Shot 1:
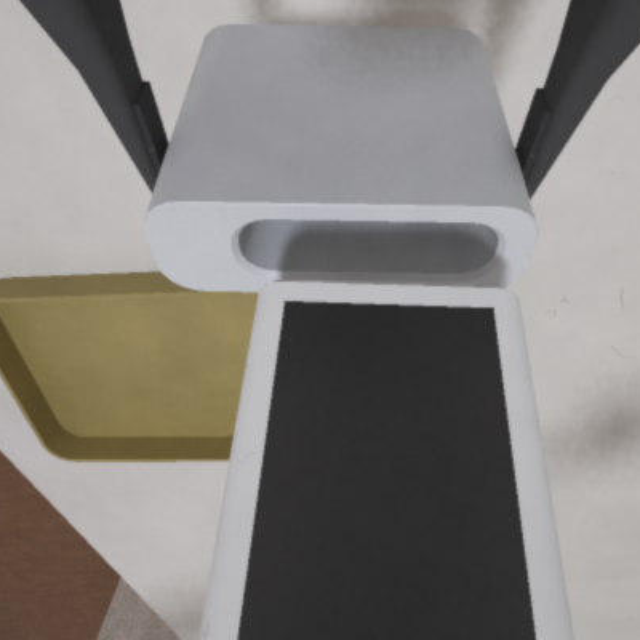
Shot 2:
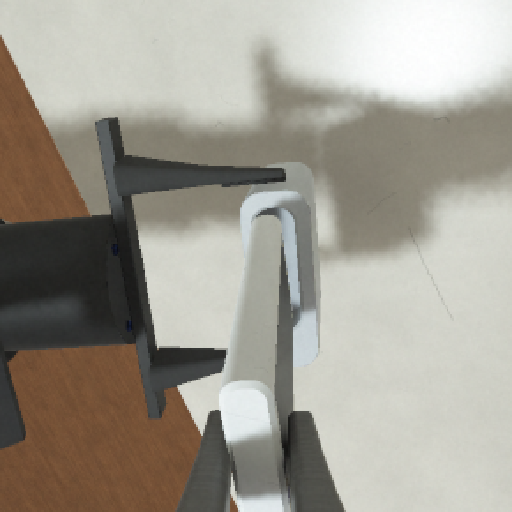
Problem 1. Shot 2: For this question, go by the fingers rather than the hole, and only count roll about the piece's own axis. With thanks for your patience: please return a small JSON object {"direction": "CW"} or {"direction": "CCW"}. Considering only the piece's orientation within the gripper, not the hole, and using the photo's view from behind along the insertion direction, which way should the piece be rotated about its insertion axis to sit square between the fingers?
{"direction": "CW"}

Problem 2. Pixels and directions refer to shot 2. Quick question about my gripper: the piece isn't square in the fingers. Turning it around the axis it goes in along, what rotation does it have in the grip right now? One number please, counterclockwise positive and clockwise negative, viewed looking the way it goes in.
8°

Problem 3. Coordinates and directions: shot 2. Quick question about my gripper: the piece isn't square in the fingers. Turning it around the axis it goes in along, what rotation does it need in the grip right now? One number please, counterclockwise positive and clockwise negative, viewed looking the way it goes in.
-8°

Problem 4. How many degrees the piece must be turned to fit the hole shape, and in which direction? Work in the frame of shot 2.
2° clockwise

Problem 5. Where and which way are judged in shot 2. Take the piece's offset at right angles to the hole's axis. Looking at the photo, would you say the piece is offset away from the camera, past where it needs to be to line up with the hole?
No

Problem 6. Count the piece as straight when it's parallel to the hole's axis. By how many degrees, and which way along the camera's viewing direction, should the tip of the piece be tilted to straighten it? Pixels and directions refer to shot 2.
2° away from the camera

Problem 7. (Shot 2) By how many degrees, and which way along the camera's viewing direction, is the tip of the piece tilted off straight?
2° toward the camera

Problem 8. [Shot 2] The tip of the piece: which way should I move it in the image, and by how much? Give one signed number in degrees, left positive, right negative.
-4°

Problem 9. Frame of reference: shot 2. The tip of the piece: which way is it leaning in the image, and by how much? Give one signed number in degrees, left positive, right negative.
4°

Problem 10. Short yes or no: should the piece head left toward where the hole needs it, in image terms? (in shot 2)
No

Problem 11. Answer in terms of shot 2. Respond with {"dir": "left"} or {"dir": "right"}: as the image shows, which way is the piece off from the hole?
{"dir": "left"}

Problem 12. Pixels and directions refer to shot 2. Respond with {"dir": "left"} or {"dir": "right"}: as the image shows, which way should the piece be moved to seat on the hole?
{"dir": "right"}
